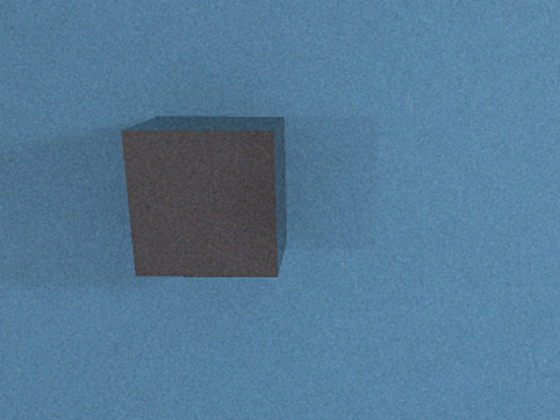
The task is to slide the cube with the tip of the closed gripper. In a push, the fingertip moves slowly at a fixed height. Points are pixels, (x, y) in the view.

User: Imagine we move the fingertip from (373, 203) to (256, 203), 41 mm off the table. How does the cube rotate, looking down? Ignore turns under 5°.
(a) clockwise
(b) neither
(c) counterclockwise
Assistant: b
